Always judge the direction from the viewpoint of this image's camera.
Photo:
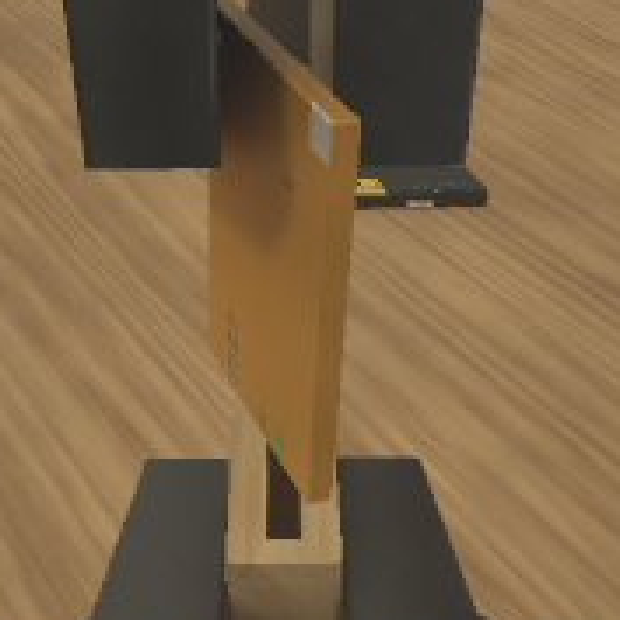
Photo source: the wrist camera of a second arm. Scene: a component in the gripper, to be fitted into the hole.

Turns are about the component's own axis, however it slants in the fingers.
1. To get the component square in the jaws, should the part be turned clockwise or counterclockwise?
clockwise
